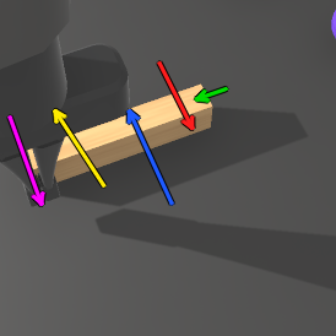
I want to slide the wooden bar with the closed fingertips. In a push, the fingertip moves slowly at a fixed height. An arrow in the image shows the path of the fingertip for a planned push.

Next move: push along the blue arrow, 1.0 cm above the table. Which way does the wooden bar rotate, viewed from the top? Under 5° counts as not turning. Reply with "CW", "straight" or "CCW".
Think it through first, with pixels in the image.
The push goes from [171, 203] to [129, 111].
In the image, it goes mostly up.
The center of mass is at [117, 137].
The push's line passes right of the center of mass.
Pushing up, right of the center of mass, turns it counterclockwise.
Answer: CCW
